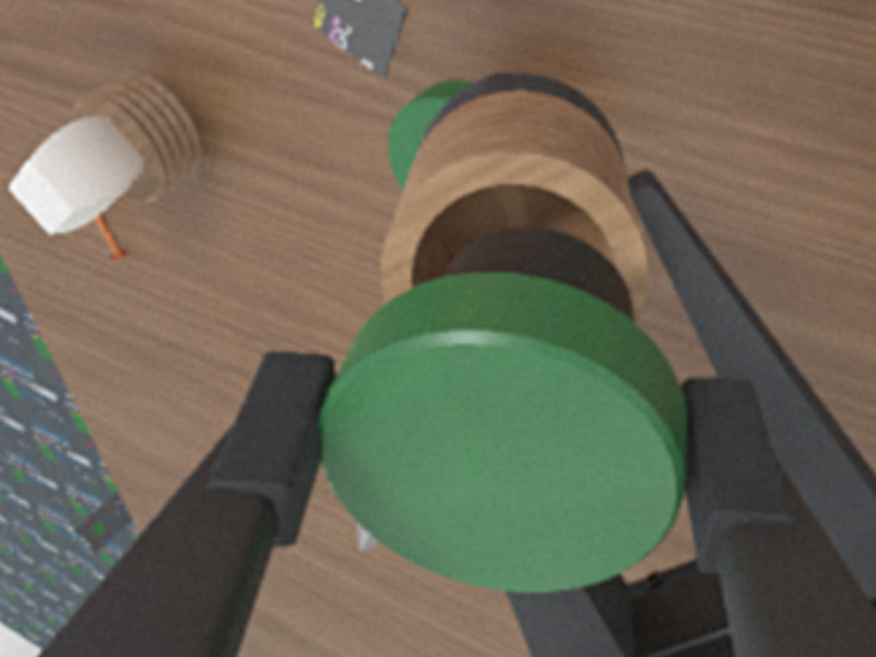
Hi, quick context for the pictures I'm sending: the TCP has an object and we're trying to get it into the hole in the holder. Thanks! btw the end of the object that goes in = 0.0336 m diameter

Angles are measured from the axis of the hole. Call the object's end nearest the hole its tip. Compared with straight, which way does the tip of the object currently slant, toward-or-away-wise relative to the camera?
Toward the camera

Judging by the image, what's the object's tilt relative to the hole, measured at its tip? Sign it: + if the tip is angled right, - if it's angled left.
7°

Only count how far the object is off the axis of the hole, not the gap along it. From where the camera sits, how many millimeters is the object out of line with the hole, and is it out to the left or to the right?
3.7 mm, to the right

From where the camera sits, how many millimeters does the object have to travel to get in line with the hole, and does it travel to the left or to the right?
3.7 mm, to the left

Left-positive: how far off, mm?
-3.7 mm
